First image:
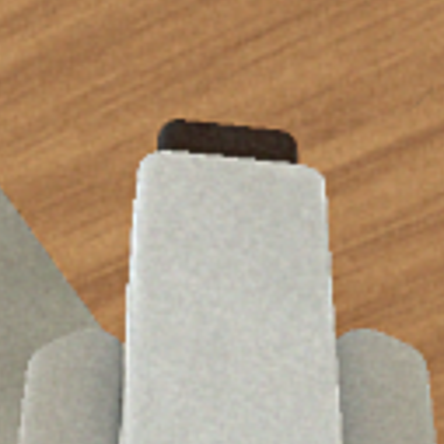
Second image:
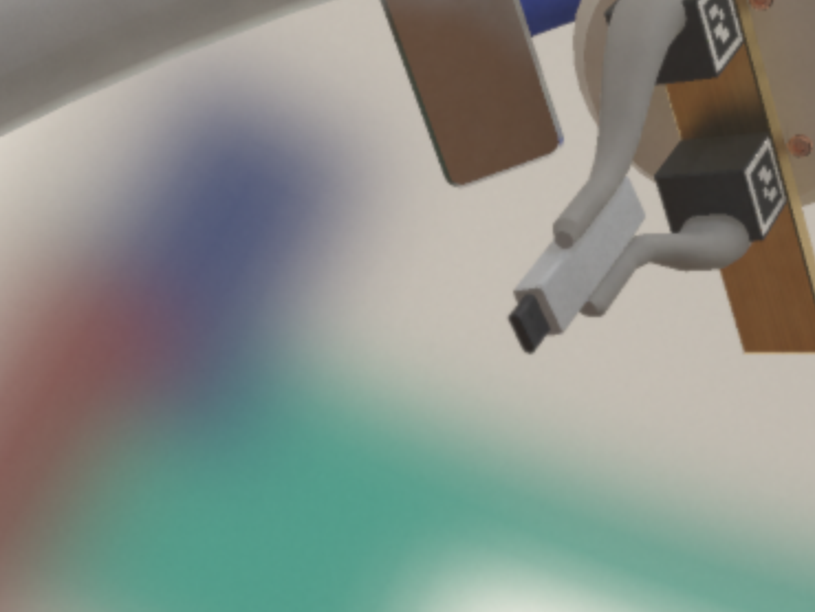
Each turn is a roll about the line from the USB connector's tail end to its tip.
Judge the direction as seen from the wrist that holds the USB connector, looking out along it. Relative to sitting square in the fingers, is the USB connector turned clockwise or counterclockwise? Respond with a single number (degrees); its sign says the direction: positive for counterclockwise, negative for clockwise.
-7
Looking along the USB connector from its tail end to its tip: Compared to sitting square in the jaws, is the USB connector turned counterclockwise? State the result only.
No
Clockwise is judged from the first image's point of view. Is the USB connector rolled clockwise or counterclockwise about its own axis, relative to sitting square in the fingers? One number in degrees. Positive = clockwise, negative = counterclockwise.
7
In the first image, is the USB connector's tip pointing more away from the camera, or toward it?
Away
